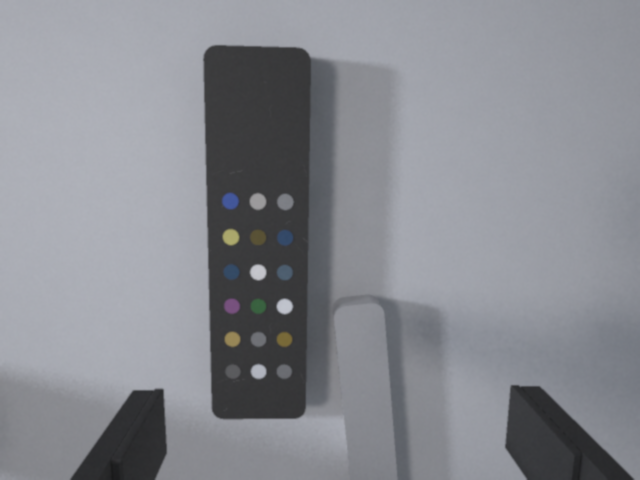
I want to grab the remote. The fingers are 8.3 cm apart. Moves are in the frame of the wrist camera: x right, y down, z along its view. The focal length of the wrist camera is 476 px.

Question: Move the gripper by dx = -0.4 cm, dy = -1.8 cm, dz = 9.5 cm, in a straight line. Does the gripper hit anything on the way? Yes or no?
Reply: No

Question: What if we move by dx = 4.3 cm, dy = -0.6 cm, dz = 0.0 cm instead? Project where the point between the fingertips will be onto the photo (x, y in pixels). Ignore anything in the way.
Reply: [514, 394]

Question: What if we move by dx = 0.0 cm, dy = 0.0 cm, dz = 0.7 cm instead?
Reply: [337, 408]

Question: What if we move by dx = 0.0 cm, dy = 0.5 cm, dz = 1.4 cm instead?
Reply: [336, 417]

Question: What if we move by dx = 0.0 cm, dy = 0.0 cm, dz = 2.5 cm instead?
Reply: [335, 386]

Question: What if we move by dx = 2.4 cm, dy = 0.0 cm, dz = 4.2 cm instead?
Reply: [405, 371]

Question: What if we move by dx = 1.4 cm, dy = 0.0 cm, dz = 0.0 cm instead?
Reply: [398, 418]

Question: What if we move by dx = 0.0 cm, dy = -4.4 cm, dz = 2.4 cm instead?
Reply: [335, 238]

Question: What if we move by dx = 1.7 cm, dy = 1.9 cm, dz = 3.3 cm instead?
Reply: [388, 438]
